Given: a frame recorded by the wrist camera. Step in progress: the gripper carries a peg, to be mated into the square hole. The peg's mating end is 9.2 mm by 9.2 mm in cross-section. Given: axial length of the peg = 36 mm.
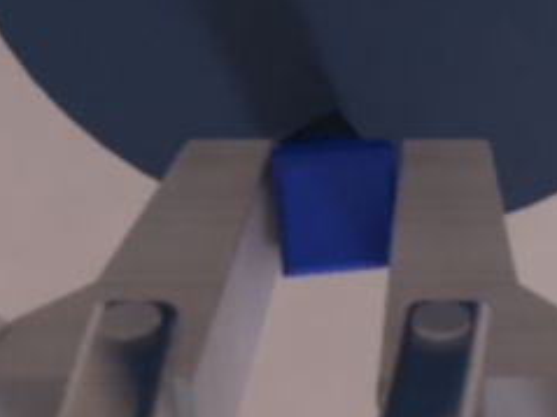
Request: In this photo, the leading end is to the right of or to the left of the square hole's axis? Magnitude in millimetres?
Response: left, 0.5 mm
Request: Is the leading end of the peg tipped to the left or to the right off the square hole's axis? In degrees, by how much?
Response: left, 3.3°
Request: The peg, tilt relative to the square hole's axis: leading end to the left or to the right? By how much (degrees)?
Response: left, 3.3°
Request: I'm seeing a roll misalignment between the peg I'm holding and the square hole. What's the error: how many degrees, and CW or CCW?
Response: 32.5° CW
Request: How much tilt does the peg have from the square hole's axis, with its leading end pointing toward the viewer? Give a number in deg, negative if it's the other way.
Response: -29.3
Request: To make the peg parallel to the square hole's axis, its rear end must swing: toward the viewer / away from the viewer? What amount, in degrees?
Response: away, 29.3°
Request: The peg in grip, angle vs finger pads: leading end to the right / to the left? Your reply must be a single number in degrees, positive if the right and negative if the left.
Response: -9.5
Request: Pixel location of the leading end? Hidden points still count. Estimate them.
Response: (323, 169)
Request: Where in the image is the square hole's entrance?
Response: (328, 149)
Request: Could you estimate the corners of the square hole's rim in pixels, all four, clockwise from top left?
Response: (277, 142), (336, 107), (378, 157), (321, 189)
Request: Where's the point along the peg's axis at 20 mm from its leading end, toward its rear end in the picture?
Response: (331, 191)
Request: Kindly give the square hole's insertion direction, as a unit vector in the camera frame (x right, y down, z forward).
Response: [-0.05, -0.60, 0.80]
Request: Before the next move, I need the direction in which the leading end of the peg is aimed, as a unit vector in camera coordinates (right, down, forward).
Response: [-0.17, -0.14, 0.98]
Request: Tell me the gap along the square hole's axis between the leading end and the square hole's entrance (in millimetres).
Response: 4.0 mm
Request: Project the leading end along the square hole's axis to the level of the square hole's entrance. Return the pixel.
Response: (324, 151)
